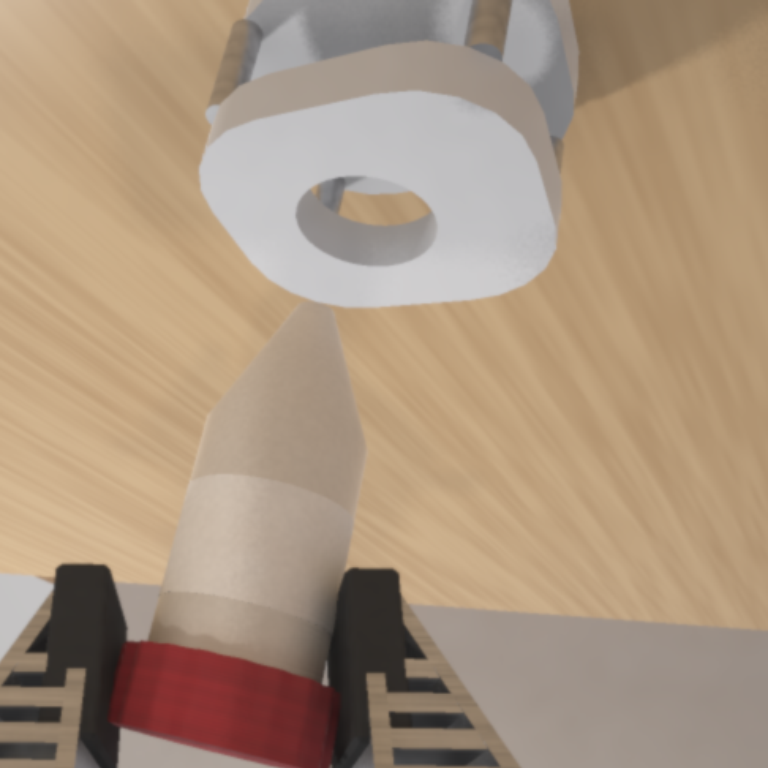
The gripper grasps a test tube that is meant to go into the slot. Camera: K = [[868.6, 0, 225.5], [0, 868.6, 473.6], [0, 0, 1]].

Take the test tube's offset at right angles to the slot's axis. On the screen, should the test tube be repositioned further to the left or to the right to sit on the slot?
It should be repositioned further to the right.
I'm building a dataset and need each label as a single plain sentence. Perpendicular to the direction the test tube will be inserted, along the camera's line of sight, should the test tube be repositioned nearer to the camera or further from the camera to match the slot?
It should be repositioned further from the camera.
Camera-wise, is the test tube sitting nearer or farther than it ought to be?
nearer
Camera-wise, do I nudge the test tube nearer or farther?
farther
